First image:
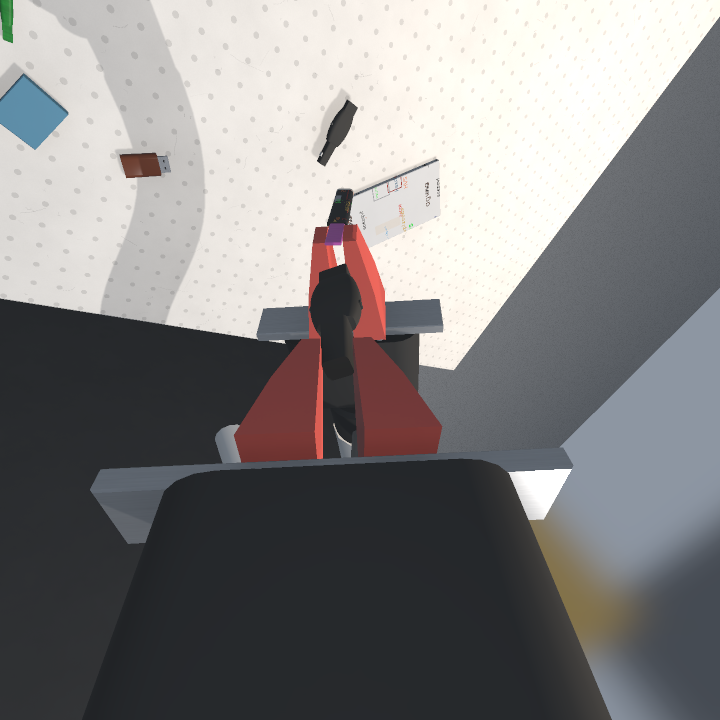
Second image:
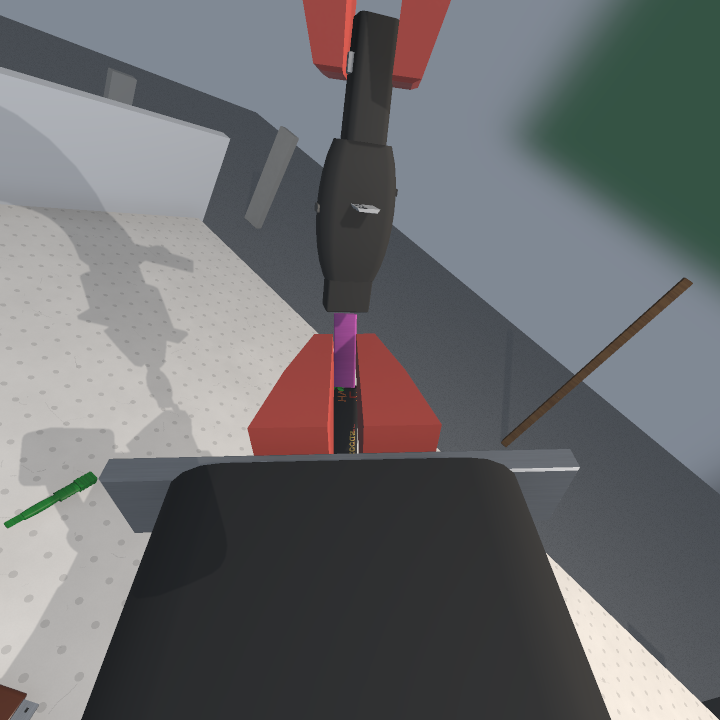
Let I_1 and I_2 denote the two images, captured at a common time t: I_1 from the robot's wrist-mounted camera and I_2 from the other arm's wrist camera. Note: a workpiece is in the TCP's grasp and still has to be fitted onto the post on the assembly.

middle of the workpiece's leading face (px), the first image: [334, 273]
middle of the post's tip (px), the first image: [333, 244]
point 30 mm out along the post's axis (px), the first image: [326, 271]
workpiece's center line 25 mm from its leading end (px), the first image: [335, 302]
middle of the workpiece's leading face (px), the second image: [345, 308]
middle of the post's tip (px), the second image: [345, 313]
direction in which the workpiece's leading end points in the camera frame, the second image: [-0.12, 0.87, 0.48]
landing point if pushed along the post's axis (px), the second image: [344, 325]
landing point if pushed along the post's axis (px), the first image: [335, 268]

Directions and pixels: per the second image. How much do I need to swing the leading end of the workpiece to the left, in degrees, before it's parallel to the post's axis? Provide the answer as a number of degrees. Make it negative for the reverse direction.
-5.0

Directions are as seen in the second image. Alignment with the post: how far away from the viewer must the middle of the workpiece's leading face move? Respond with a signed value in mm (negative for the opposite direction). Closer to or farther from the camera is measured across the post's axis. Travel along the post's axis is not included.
+11.4

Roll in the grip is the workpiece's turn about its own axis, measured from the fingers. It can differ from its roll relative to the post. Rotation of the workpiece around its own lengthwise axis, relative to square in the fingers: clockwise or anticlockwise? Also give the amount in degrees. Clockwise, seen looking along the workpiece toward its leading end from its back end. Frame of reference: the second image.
anticlockwise, 19.2 degrees

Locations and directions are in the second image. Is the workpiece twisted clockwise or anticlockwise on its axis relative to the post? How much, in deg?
anticlockwise, 19.2 degrees

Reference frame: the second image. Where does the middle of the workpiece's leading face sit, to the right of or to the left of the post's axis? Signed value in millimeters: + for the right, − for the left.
-0.1

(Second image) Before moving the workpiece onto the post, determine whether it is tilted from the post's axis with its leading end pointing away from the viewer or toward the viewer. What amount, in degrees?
away, 3.2 degrees

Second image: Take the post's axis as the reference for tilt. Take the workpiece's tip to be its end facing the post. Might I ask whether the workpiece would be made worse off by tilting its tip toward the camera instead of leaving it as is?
No

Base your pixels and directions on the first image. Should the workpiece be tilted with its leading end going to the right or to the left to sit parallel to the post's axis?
right

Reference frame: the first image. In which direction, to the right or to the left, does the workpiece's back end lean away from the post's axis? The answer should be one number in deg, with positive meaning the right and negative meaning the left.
+5.7
